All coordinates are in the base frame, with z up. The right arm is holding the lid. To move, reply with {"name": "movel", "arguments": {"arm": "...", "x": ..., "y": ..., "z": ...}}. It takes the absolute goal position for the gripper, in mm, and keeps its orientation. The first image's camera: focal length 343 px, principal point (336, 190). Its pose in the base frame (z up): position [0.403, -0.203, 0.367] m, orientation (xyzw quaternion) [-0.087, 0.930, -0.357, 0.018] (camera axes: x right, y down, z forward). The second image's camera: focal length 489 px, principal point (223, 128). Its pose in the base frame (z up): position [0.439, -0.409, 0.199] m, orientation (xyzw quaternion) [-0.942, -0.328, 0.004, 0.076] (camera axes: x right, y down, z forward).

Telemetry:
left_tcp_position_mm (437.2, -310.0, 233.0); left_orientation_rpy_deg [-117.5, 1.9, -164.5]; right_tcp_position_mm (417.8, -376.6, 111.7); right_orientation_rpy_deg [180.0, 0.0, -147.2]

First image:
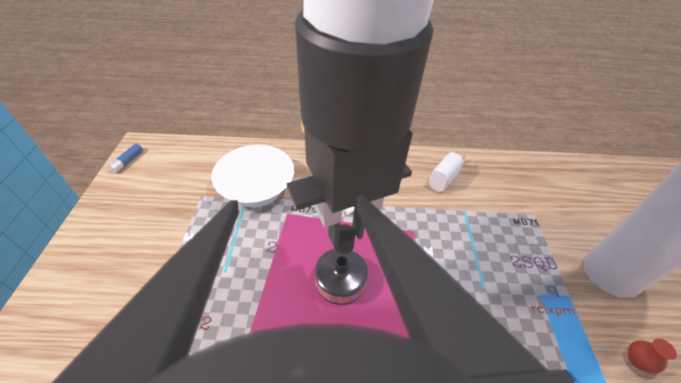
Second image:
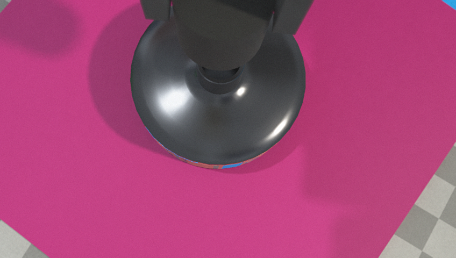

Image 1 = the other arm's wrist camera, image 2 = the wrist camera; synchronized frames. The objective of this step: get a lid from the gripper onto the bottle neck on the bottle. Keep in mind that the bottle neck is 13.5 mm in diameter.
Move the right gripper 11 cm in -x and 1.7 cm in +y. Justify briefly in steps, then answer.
Now at (417.8, -376.6, 111.7)
Move by (-110.0, 17.0, 0.0)
x: 417.8 - 110.0 = 307.8
y: -376.6 + 17.0 = -359.6
z: 111.7 + 0.0 = 111.7
So: {"name": "movel", "arguments": {"arm": "right", "x": 307.8, "y": -359.6, "z": 111.7}}

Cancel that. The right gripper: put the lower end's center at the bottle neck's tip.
{"name": "movel", "arguments": {"arm": "right", "x": 418.1, "y": -375.3, "z": 84.9}}
